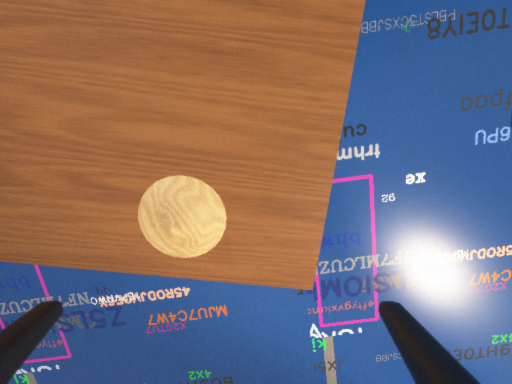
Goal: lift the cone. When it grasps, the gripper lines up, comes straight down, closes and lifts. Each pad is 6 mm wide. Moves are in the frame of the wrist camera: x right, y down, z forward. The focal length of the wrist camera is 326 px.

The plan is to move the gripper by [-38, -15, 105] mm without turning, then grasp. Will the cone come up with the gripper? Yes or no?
No
